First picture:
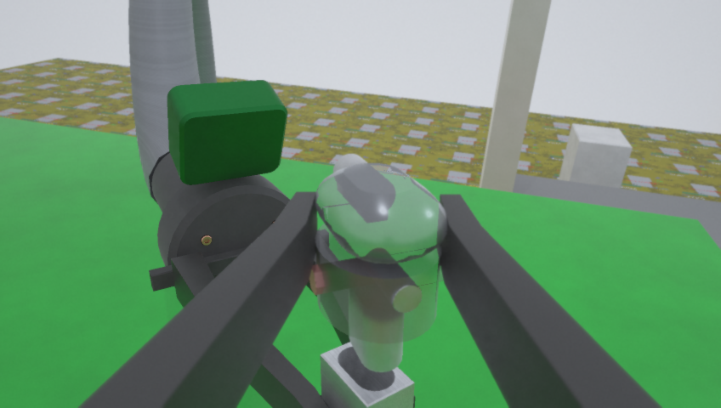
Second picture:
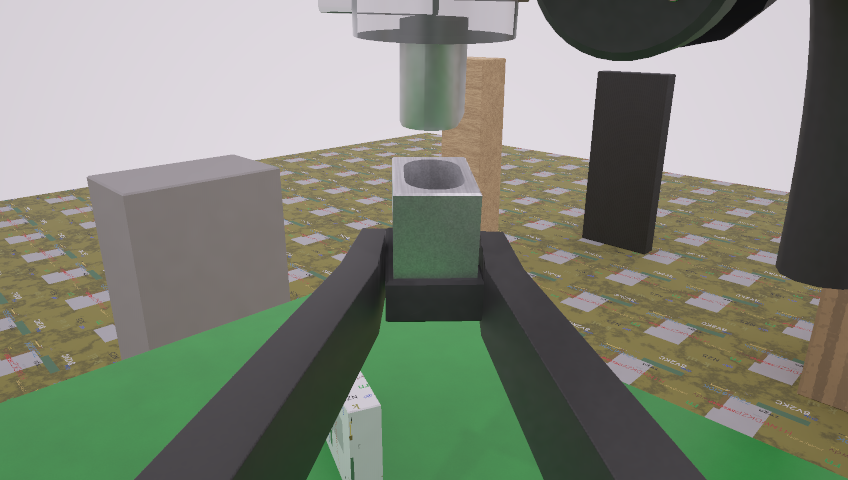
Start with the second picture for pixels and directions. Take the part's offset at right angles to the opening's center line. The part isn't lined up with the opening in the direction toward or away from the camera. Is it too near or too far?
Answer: Too far

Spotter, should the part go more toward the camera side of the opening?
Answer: Yes
